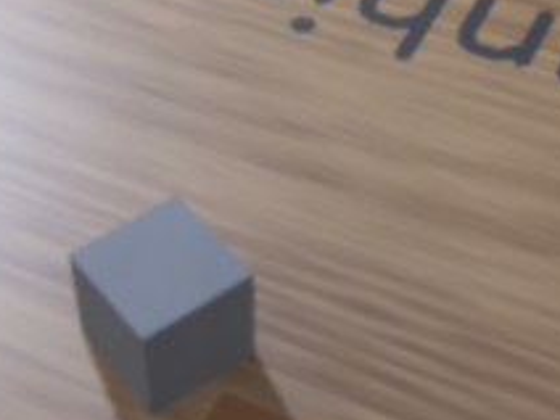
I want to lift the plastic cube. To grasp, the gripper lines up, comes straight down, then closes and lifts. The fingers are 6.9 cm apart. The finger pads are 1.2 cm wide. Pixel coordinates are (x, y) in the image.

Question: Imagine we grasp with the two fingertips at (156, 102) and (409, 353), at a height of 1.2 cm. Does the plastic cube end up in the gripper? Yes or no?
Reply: No
